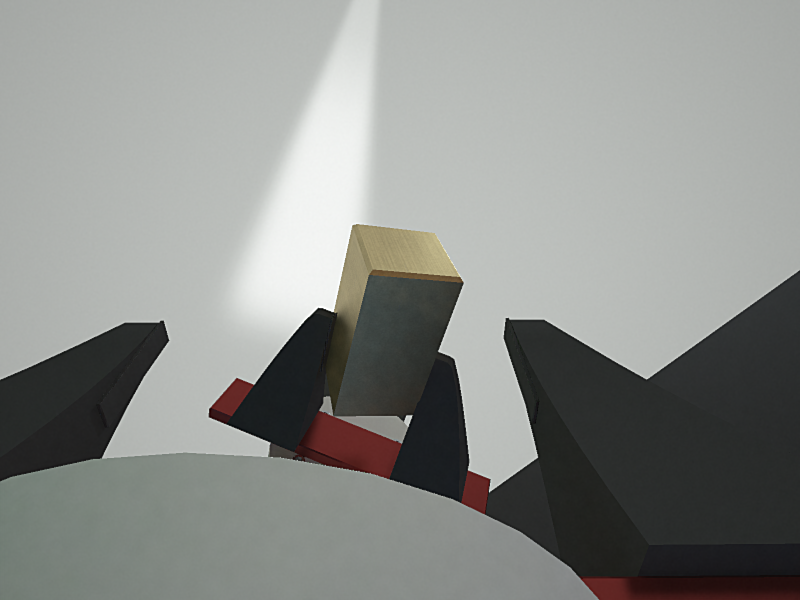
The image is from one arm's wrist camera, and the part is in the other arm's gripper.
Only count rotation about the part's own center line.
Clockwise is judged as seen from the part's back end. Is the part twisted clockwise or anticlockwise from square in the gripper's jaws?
clockwise
